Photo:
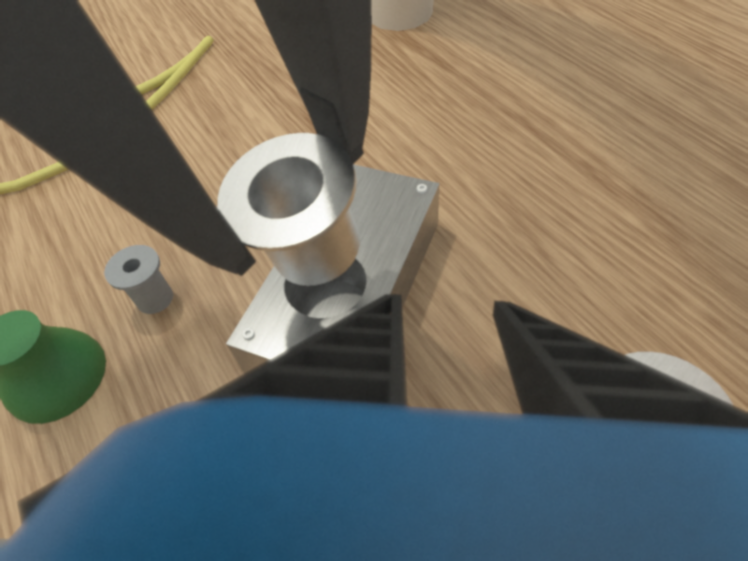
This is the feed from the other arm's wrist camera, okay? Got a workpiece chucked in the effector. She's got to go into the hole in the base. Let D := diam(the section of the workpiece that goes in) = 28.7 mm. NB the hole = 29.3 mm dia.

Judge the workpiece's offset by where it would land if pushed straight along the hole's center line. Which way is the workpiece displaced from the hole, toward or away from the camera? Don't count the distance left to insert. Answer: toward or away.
toward

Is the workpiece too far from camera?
No

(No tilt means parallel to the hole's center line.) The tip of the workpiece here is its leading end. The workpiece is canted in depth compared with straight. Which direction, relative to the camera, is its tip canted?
Away from the camera

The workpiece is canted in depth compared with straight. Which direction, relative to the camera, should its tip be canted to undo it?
Toward the camera

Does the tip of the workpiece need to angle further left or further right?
Further left
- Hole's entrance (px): [325, 282]
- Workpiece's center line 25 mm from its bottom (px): [290, 196]
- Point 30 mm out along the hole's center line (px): [310, 225]
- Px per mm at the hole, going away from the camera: 2.3
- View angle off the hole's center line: 37°
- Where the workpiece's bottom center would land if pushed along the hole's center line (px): [325, 284]
